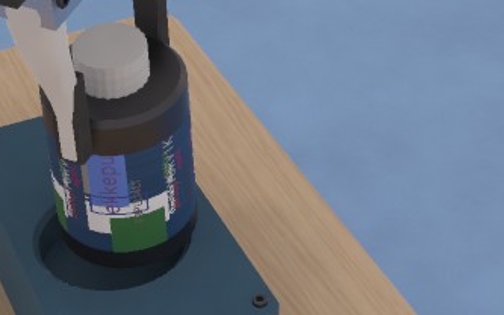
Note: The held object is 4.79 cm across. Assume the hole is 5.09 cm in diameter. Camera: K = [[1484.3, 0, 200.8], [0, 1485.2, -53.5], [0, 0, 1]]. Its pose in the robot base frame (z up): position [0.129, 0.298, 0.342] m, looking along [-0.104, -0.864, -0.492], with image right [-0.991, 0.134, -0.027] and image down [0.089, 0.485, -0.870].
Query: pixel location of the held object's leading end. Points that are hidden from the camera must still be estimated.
(129, 220)

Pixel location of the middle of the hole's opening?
(112, 235)

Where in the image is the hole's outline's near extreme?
(115, 286)

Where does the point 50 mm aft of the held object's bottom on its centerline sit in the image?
(116, 111)

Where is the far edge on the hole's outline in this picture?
(109, 188)

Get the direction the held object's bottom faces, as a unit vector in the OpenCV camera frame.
[0.05, 0.82, 0.57]

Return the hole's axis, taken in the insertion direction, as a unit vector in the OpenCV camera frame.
[0.03, 0.87, 0.49]

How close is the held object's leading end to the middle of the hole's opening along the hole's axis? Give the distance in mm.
2.3 mm

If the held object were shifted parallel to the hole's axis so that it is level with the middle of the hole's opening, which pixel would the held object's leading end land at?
(129, 225)

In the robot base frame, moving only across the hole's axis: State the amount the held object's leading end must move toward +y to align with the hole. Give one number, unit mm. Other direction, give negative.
4.0

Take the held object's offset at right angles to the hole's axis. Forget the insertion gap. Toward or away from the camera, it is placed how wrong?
Too far away from the camera

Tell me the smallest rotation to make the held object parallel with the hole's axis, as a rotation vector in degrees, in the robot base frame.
[5, -2, 0]

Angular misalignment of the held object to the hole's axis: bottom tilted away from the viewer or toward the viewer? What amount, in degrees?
Away, 5°

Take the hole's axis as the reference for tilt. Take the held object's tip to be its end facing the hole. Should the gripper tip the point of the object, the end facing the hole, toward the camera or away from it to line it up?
Toward the camera

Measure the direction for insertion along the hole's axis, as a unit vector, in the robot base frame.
[0.00, 0.00, -1.00]

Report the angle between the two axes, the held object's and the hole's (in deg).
6°
